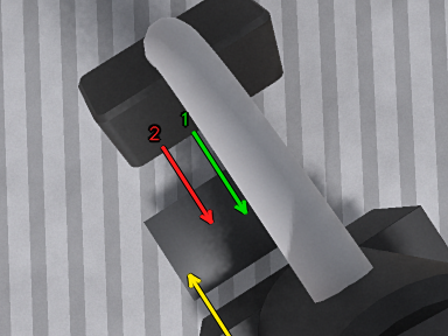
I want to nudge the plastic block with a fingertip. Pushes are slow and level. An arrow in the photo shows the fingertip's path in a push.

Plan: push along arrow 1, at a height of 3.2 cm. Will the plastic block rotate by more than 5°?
Yes

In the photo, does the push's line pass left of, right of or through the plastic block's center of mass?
Right of it

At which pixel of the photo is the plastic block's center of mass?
(215, 230)

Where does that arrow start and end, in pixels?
From (193, 132) to (245, 212)
